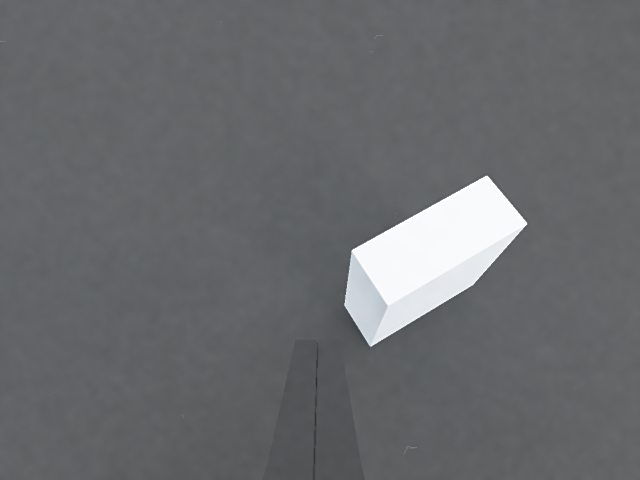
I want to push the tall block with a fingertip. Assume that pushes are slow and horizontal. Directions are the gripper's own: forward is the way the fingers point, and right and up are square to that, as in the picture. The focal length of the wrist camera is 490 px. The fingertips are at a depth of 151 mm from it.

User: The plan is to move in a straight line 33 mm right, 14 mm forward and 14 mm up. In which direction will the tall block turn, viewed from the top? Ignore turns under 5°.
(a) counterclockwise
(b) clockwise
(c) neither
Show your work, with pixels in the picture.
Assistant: The push goes from [317, 353] to [420, 291].
In the picture, it goes mostly right.
The center of mass is at [422, 270]. Projected to the push's height, it's at [430, 254].
The push's line passes below the center of mass.
Pushing right, below the center of mass, turns it counterclockwise.
Answer: a

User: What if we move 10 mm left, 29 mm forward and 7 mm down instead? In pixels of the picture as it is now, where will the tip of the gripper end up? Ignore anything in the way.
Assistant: [292, 324]

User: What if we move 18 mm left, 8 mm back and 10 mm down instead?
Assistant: [257, 397]

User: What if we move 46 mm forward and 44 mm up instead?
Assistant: [318, 176]

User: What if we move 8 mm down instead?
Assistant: [317, 375]
